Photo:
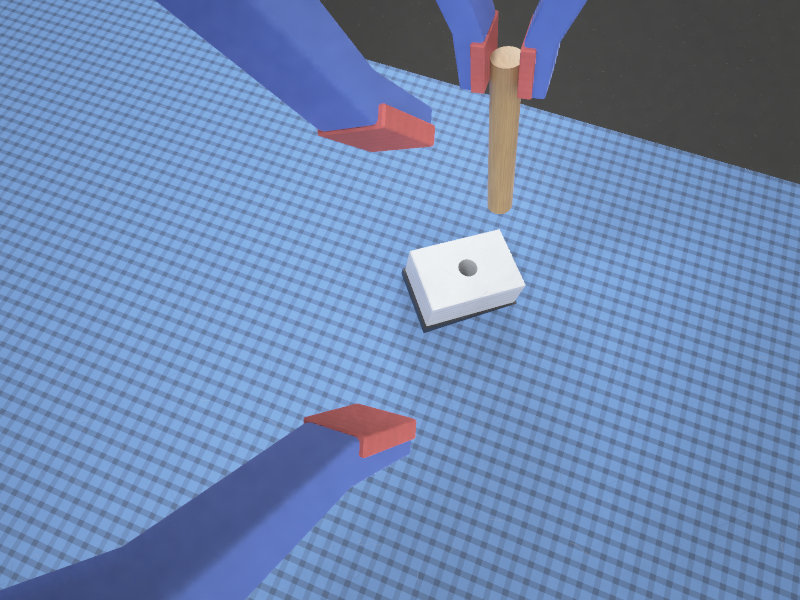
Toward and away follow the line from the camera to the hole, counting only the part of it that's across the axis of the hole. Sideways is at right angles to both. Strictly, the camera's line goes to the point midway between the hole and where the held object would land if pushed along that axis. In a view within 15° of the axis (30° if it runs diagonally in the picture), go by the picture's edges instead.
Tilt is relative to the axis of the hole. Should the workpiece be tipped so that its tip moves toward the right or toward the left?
Its tip should move toward the left.
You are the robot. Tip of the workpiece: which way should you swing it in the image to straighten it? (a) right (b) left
b
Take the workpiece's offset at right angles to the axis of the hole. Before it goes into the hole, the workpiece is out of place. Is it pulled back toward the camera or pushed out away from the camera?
Pulled back
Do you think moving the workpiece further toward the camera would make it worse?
Yes
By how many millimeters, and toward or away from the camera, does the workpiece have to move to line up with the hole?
6.6 mm away from the camera.
